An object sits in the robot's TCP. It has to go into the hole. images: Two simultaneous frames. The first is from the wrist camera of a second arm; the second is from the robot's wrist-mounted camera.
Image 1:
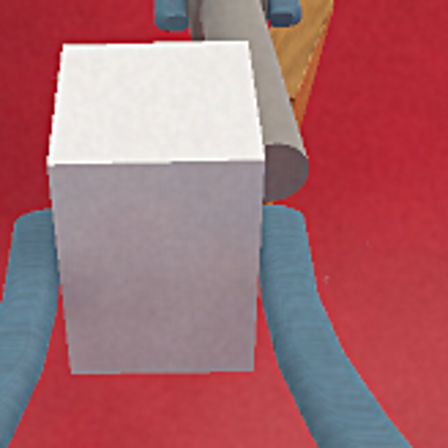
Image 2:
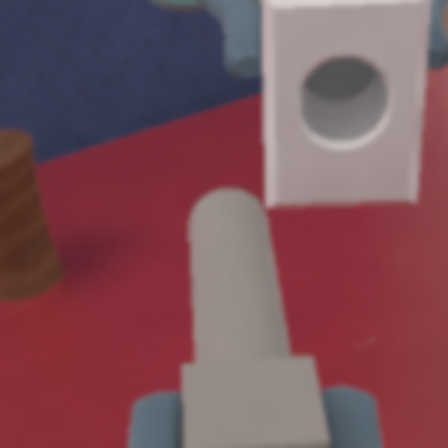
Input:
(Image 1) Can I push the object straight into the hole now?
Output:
No. Tilt the object's tail end 4 deg to the right and 3 deg away from the viewer, pivoting on its tip. Shift the object 18 mm to the left and 18 mm toward the viewer. Then push it straight in.
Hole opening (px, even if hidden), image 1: (158, 139)
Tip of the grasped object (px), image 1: (272, 173)
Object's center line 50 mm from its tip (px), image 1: (234, 24)
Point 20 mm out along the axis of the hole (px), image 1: (157, 73)
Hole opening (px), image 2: (343, 103)
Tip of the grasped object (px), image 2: (228, 224)
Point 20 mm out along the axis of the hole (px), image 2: (351, 155)
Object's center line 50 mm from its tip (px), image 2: (246, 387)
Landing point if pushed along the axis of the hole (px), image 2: (229, 192)
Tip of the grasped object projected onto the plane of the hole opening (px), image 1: (278, 215)
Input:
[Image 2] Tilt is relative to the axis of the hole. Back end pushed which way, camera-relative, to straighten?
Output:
Away from the camera.
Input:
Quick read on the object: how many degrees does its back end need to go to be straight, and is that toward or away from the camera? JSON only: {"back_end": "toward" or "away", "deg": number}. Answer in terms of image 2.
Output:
{"back_end": "away", "deg": 3}
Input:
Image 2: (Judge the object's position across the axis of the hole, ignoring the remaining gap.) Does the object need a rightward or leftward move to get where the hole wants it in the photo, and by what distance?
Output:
Rightward, 20 mm
